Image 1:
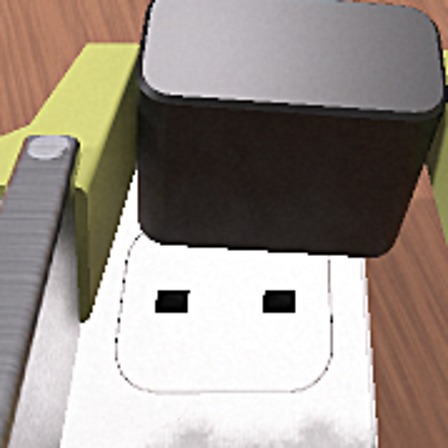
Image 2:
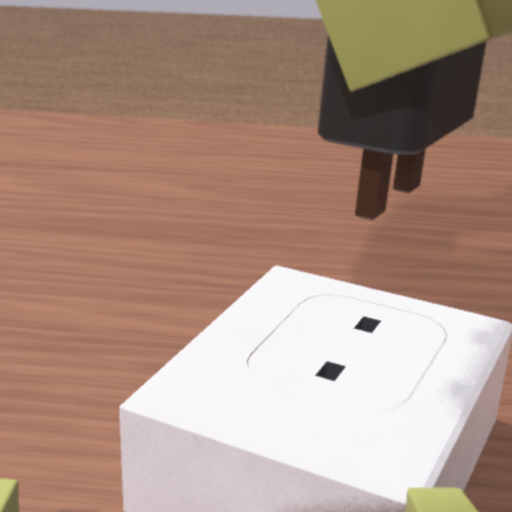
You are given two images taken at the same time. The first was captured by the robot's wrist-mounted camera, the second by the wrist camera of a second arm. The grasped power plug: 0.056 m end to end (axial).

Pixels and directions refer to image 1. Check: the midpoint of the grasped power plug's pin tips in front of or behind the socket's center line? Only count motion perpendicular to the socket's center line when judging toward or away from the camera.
in front
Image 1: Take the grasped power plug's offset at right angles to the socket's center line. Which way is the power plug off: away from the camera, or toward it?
toward
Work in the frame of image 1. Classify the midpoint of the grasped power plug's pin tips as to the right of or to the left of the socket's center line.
right
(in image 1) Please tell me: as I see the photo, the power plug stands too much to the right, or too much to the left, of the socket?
Too much to the right
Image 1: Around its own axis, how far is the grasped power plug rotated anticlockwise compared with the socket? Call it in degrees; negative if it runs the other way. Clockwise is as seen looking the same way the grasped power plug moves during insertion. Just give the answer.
-1
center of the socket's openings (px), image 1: [226, 301]
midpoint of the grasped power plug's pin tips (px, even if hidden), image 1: [261, 239]
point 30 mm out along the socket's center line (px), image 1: [221, 228]
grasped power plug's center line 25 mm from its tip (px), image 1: [274, 165]
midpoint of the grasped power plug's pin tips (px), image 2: [388, 201]
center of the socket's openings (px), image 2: [349, 346]
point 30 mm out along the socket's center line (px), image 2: [362, 216]
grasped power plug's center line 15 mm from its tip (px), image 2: [399, 128]
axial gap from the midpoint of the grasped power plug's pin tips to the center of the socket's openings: 31.2 mm
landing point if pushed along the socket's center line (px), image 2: [374, 334]
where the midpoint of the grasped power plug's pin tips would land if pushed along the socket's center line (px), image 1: [262, 315]
